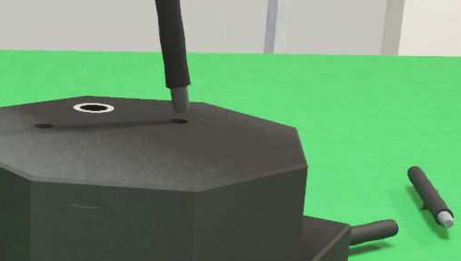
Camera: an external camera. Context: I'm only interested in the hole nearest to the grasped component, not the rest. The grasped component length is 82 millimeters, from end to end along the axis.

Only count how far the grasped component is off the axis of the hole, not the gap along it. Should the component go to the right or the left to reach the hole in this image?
The left
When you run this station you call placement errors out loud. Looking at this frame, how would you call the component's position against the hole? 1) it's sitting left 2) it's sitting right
2
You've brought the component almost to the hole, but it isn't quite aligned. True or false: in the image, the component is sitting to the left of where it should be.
False
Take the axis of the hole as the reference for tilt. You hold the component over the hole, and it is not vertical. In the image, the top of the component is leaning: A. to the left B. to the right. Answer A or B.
A
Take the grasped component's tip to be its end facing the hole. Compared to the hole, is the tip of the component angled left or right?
Right.
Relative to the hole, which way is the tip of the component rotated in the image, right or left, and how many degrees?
Right, 10 degrees
